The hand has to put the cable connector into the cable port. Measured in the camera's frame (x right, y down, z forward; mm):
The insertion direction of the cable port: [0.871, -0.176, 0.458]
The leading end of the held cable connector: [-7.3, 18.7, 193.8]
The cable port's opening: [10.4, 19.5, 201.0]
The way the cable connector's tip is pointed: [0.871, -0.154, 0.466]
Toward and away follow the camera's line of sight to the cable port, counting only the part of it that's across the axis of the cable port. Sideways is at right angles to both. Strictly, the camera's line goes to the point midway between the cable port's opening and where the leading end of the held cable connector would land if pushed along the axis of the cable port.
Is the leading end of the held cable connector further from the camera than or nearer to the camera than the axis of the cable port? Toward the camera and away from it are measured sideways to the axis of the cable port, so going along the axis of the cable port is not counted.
Further
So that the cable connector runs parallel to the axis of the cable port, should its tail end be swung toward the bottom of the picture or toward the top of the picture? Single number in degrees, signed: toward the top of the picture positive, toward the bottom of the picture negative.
-1.2
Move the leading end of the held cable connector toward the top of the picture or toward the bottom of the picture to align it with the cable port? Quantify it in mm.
4.5 mm down
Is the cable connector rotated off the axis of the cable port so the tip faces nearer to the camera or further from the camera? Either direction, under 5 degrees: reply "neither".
neither
